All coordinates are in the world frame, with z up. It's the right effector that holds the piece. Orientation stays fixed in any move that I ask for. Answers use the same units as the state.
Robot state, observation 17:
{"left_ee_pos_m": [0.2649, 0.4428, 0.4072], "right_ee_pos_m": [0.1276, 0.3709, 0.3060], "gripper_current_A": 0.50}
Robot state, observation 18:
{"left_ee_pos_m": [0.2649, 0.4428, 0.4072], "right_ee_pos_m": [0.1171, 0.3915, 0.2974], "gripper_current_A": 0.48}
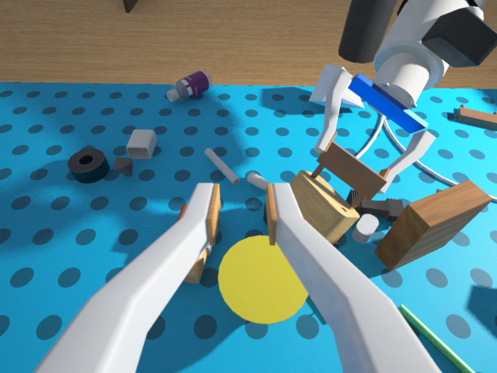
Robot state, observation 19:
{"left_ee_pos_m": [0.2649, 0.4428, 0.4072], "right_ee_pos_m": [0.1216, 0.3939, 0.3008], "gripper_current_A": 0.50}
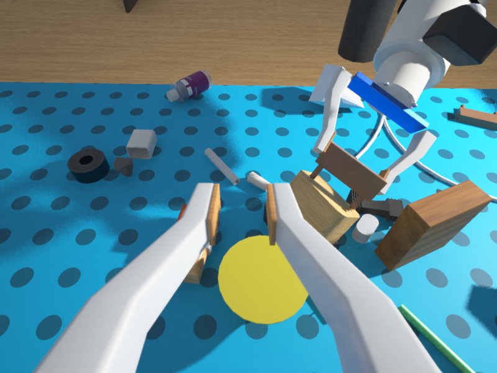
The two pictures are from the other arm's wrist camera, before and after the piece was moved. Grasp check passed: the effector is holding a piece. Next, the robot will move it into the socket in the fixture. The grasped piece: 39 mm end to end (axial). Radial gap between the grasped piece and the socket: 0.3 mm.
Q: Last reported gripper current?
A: 0.50 A
